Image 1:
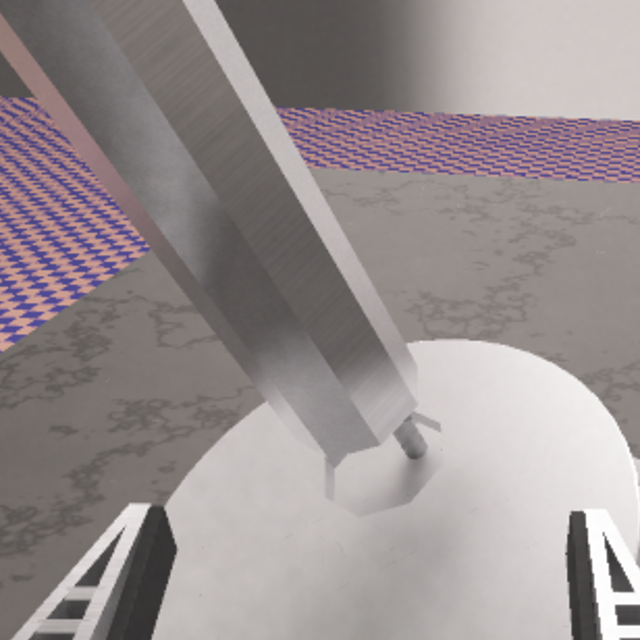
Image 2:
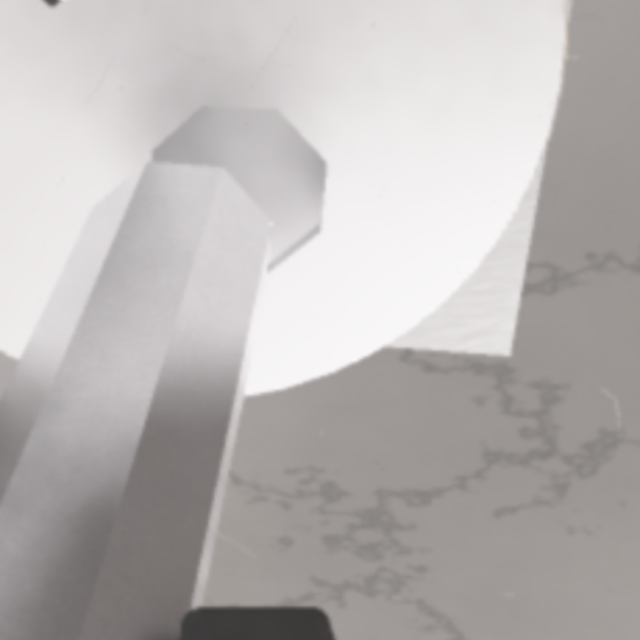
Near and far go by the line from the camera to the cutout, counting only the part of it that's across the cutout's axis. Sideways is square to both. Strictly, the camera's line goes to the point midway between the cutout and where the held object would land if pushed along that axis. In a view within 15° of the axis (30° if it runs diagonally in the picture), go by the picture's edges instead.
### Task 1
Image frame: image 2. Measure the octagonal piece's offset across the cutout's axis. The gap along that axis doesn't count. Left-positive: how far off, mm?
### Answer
4.7 mm

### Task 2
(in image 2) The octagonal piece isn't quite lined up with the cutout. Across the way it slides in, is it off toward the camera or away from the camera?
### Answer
away

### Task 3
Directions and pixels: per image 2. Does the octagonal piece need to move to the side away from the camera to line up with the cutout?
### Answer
No

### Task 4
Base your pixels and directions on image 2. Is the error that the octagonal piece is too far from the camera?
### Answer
Yes
